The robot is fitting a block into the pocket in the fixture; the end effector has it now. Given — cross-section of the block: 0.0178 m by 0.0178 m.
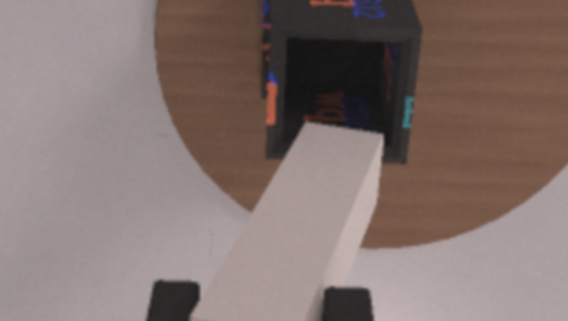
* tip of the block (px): [341, 163]
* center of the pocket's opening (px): [341, 96]
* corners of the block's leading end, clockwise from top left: [306, 122], [383, 134], [376, 202], [302, 189]
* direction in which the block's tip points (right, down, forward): [0.28, -0.49, 0.82]
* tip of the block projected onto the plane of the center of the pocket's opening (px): [341, 155]

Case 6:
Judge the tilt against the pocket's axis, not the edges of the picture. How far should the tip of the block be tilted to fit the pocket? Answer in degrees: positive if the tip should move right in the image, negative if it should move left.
-16°

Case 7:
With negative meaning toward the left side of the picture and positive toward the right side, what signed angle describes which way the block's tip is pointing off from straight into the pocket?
+16°

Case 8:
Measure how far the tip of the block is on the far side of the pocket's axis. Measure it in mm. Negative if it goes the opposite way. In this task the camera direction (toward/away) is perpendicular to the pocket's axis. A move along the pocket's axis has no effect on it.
14.8

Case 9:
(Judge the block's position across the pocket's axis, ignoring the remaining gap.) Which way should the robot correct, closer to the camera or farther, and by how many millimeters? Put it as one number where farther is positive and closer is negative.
-14.8 mm

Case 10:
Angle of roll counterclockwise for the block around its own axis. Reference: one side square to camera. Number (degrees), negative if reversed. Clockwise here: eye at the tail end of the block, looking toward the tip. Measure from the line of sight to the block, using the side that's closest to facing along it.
18
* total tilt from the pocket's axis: 16°
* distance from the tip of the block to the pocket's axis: 14.8 mm
